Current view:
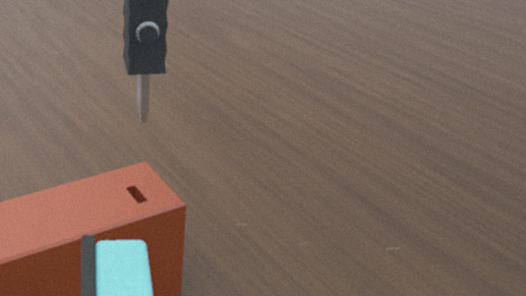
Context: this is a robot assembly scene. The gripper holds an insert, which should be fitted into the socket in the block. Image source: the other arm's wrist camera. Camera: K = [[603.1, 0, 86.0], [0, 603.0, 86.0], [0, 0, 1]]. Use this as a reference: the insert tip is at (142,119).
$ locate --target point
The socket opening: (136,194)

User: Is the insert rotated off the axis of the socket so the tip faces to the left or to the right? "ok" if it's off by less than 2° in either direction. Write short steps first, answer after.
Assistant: Tip at (142,119)
30 mm back along its center line: (144,21)
If it were straight, that would be at (143,22)
The difference has a component of 0.6 px to the right
At about 3.78 px/mm, that's 0.6 / 3.78 = 0.2 mm
Its upper end leans asin(0.2 / 30) = 0° that way
Answer: ok
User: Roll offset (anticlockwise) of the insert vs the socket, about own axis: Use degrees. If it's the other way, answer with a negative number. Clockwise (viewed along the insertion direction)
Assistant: -20
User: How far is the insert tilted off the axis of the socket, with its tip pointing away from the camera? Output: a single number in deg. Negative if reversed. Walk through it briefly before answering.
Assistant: Tip at (142,119)
30 mm back along its center line: (144,21)
If it were straight, that would be at (143,22)
The difference has a component of 0.9 px further from the camera
At about 1.36 px/mm, that's 0.9 / 1.36 = 0.7 mm
Its upper end leans asin(0.7 / 30) = 1° that way, so its tip points nearer to the camera
Answer: -1
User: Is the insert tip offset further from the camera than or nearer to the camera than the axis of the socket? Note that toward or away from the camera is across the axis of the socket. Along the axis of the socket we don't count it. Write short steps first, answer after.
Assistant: Tip at (142,119), socket at (136,194)
Gap along the axis ≈ 29.3 mm
Pushed straight in, it lands at (141,201)
Its miss has a component of 7.3 px nearer to the camera
Scale that way ≈ 1.99 px/mm
Offset = 7.3 / 1.99 = 3.7 mm
Answer: Nearer
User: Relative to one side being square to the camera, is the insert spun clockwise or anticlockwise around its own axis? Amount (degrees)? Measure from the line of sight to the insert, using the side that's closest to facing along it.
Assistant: 8° anticlockwise
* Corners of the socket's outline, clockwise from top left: (125,187), (134,185), (148,200), (138,203)
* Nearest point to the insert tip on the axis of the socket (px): (137,113)
